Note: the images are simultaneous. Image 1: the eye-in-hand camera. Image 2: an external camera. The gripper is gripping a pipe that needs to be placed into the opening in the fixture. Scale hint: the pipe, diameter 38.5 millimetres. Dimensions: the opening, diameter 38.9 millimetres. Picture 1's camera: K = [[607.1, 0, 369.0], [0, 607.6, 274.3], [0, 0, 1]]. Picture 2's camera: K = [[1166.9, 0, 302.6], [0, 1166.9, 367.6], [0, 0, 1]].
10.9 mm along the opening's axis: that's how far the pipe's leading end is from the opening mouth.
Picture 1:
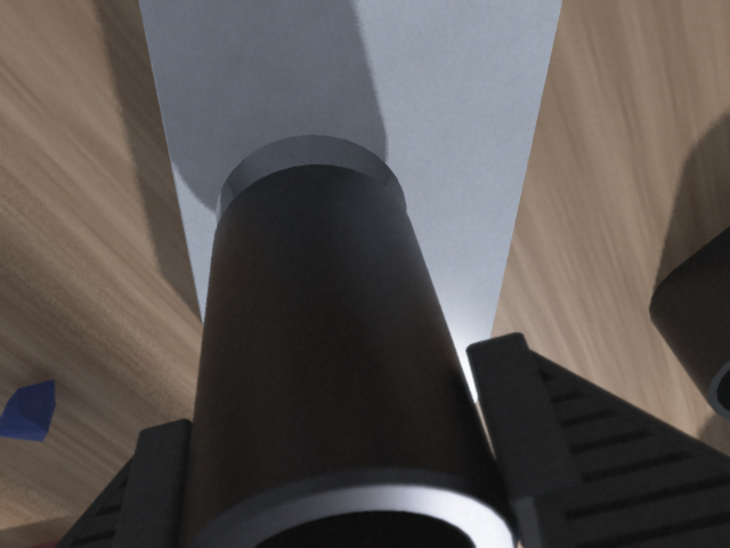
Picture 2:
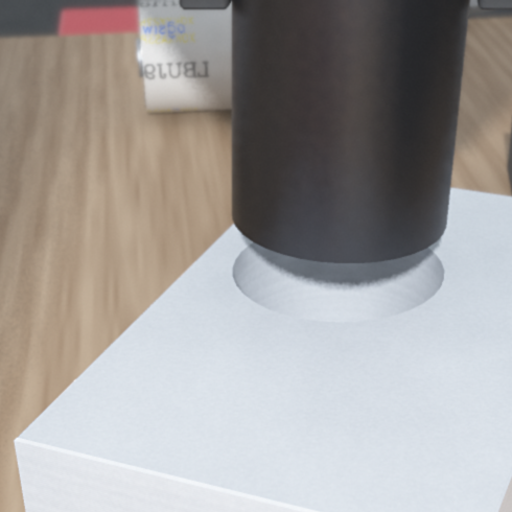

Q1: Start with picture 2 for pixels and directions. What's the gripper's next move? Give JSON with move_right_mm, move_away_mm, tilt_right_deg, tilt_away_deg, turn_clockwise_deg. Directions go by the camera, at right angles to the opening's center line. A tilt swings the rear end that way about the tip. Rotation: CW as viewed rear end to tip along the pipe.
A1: {"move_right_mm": 0.0, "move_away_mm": 0.2, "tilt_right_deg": -2, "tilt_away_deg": -1, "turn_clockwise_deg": 0}
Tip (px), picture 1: (315, 254)
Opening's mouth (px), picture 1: (313, 222)
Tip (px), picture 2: (339, 215)
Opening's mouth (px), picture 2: (338, 269)
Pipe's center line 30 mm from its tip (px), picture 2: (347, 48)
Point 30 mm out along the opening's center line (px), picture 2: (340, 111)
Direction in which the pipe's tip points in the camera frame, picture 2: [-0.03, 0.85, 0.53]
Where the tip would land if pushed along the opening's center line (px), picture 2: (338, 269)
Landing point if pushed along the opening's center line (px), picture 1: (313, 223)
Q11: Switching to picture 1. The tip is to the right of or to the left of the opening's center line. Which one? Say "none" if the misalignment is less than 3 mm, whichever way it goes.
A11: none
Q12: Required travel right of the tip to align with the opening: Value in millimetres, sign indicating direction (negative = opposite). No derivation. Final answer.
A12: 0
